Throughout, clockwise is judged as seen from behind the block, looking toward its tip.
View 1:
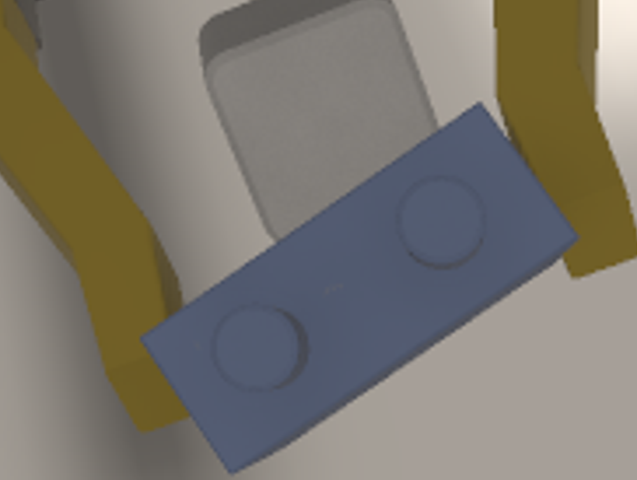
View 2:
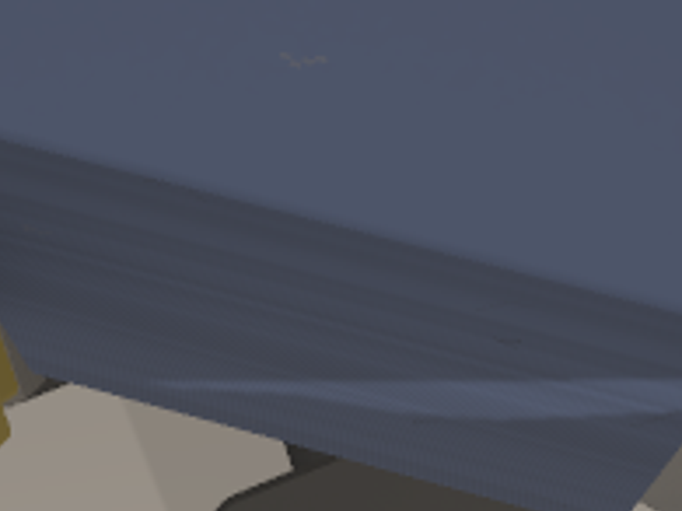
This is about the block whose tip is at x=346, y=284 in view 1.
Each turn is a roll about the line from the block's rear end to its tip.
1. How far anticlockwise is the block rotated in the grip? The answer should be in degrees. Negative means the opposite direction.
-15
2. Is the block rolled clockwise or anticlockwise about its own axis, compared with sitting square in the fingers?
clockwise
